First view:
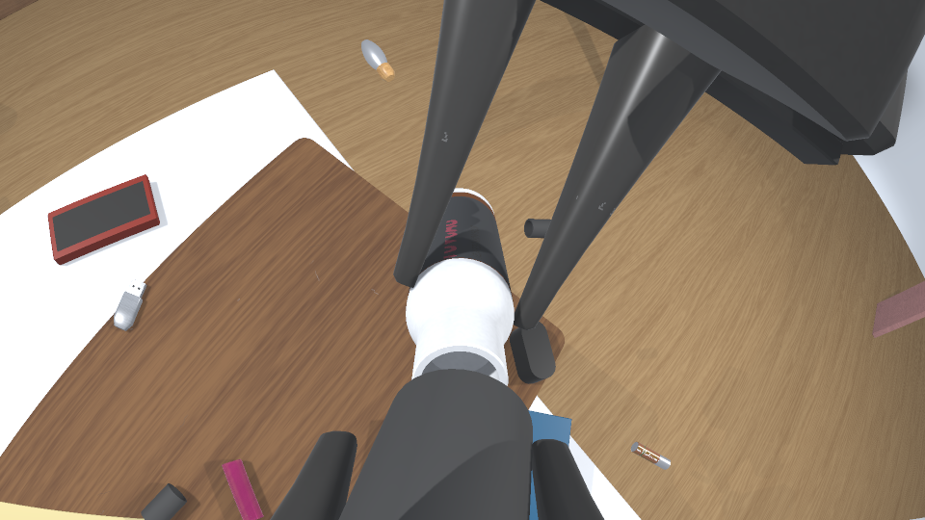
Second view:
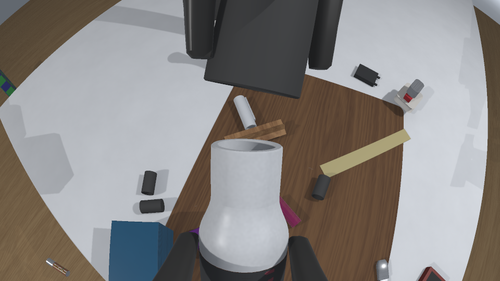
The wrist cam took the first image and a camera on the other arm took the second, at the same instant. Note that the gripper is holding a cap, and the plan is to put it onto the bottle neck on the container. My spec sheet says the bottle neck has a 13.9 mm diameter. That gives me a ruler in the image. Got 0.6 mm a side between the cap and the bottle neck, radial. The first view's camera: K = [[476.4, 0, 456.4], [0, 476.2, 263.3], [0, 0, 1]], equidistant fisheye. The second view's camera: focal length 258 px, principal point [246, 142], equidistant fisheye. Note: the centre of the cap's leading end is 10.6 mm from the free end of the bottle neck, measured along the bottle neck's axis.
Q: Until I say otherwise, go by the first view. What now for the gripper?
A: Tilt the cap's rear end 8° right and 4° away from the camera, pivoting on its leading end. Shift the cap 1.3 mm away from the camera. Then push it straight on.
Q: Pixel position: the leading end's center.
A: [460, 428]
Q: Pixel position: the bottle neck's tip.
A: [460, 383]
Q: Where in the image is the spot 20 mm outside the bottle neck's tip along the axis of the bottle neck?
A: [460, 492]
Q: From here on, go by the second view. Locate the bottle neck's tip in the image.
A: [247, 144]
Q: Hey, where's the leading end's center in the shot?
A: [251, 89]
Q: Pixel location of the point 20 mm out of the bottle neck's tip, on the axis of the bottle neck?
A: [250, 40]
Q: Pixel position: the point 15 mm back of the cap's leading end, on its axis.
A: [267, 12]
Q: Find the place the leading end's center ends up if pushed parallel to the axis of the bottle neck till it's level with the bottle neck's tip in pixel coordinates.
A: [249, 145]
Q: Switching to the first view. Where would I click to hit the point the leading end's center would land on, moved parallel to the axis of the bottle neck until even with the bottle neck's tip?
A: [460, 376]
